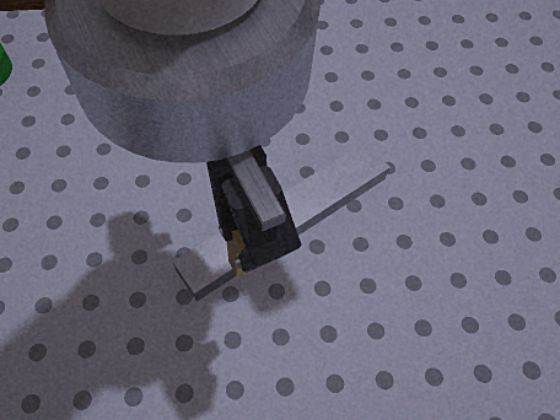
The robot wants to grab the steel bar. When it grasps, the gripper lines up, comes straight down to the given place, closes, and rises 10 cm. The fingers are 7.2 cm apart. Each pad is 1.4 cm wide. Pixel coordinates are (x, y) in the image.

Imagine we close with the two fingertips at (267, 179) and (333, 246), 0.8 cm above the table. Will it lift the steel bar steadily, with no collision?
Yes
